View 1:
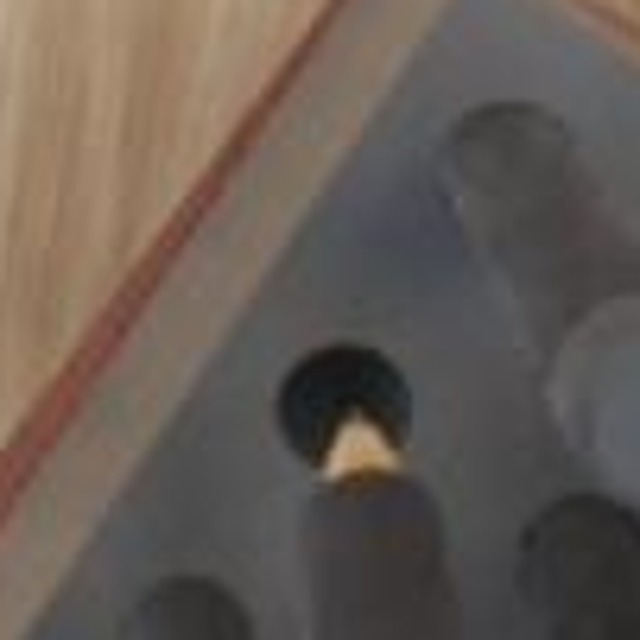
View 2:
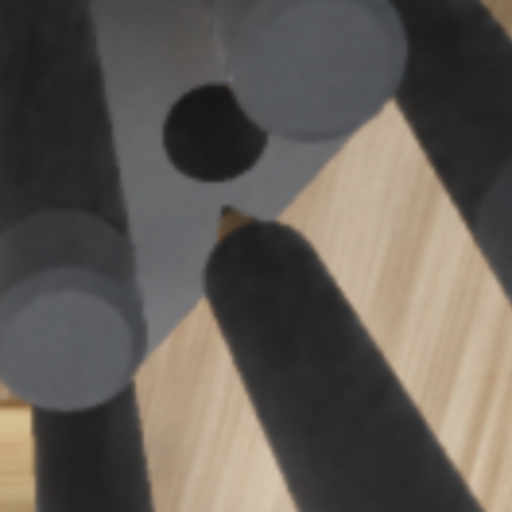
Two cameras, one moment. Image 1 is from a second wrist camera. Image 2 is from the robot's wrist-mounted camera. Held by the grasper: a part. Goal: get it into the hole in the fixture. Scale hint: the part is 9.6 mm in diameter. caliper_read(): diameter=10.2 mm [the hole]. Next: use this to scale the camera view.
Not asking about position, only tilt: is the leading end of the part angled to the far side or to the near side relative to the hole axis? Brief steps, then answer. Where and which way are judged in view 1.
Leading end at (355, 416)
20 mm back along its center line: (372, 544)
If it were straight, that would be at (377, 505)
The difference has a component of 37.7 px to the far side
At about 14.81 px/mm, that's 37.7 / 14.81 = 2.5 mm
Its rear end leans asin(2.5 / 20) = 7° that way, so its leading end points to the near side
Answer: Near side

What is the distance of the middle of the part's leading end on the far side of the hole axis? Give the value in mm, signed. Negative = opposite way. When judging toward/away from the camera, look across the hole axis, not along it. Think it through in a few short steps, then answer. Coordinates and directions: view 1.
View 1: leading end at (355, 416), hole at (344, 409)
View 2: leading end at (226, 210), hole at (215, 133)
Let g be the gap along the axis, d the offset away from view 1's camera, and s the offset to the right in view 1
s ≈ 0.6 mm
In view 1 it looks 0.7 mm out along the axis: 0.29 g + 0.96 d = 0.7
In view 2 it looks 6.9 mm out along the axis: 0.4 g - 0.9 d - 0.16 s = 6.9
Solving: g = 11.4 mm, d = -2.7 mm
Answer: -2.7

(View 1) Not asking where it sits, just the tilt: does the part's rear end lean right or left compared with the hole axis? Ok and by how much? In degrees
3° left
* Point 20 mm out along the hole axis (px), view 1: (364, 492)
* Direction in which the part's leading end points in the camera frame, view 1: [0.01, -0.39, 0.92]
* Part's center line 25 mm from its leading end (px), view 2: (277, 305)
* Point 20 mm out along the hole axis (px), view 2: (243, 222)
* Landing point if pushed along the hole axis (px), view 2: (212, 161)
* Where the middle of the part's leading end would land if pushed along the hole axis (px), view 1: (344, 372)

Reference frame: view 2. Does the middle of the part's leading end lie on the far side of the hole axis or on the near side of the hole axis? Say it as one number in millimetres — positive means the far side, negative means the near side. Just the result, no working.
+2.6
